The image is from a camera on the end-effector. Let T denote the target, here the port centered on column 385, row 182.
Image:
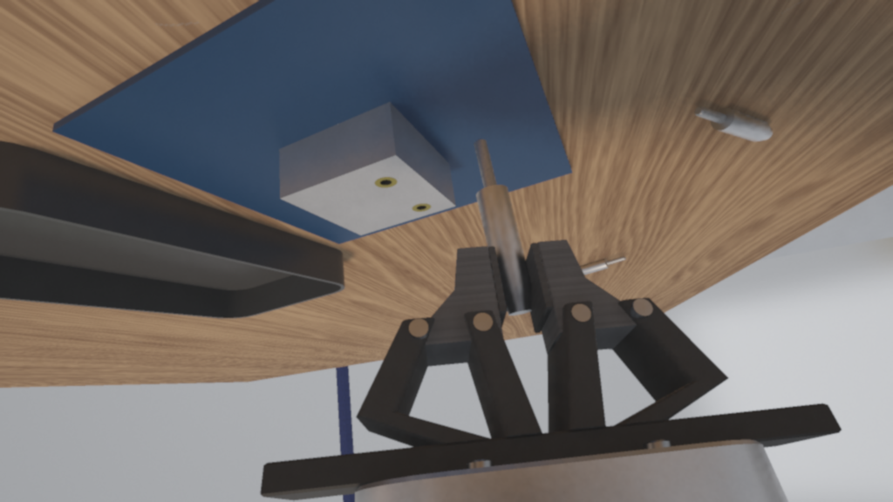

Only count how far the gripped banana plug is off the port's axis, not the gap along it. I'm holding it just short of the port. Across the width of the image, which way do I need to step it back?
To the left.
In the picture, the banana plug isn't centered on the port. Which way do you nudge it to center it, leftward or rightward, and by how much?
Leftward, 33.6 mm
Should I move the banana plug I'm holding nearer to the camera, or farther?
I should move it farther.
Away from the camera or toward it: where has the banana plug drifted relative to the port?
Toward it
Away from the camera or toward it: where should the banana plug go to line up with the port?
Away from it
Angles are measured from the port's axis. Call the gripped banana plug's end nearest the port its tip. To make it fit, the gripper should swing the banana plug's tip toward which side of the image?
Right
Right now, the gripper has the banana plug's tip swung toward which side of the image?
Left
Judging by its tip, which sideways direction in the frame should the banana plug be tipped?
Right
